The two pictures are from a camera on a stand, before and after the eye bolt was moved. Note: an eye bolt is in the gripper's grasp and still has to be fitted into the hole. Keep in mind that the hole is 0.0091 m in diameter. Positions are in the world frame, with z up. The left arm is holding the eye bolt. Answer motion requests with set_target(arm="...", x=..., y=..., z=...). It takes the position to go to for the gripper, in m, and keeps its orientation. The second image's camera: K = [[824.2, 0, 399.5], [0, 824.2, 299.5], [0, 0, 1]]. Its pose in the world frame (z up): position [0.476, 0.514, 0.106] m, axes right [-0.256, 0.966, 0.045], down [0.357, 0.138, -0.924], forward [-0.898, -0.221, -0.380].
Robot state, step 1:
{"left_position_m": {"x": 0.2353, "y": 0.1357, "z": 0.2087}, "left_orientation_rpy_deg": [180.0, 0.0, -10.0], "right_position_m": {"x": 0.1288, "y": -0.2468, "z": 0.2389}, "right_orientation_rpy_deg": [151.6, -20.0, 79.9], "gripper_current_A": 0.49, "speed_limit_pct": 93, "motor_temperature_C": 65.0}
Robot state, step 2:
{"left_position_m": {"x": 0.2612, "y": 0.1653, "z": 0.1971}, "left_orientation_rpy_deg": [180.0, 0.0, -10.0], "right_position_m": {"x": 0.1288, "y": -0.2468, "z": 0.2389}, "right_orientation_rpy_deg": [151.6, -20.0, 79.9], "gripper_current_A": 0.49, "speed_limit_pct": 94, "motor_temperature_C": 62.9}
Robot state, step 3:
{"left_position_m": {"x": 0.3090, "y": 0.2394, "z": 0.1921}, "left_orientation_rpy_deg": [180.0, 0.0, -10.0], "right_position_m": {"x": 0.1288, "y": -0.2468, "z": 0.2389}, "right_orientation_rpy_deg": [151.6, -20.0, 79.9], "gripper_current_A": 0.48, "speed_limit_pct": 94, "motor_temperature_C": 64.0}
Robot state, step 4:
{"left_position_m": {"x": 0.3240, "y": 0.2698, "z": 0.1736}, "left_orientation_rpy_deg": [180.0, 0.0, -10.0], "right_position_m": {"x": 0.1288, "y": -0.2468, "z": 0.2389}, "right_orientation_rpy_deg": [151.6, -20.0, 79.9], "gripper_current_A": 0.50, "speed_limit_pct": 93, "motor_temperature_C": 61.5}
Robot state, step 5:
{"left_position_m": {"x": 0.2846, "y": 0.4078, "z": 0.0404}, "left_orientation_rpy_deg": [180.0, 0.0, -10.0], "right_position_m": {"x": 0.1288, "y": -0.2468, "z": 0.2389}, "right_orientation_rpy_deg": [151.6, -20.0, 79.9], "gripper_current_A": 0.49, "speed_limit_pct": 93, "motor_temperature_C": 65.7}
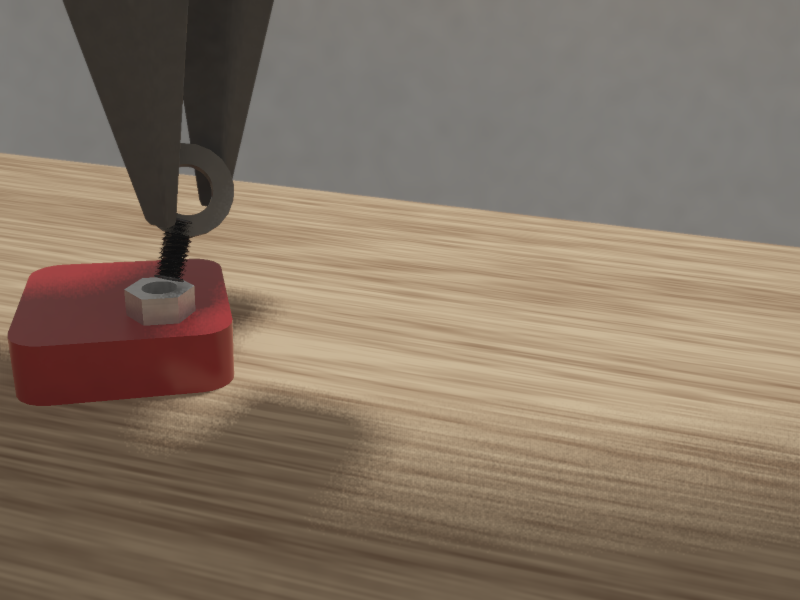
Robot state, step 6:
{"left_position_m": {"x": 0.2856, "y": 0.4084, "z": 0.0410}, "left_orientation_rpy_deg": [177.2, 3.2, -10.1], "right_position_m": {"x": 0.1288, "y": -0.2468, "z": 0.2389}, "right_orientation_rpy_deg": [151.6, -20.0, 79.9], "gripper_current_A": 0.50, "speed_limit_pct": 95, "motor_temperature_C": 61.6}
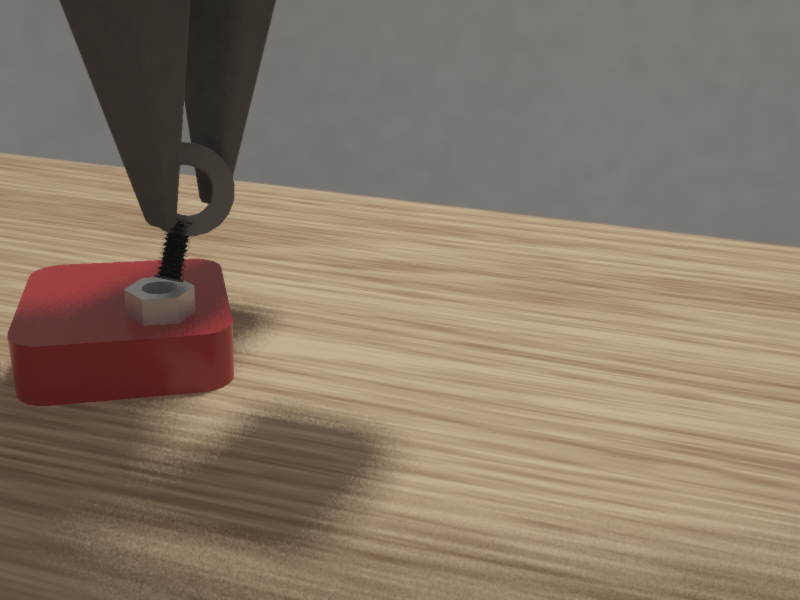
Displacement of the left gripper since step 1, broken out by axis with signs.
{"x": 0.0503, "y": 0.2727, "z": -0.1677}
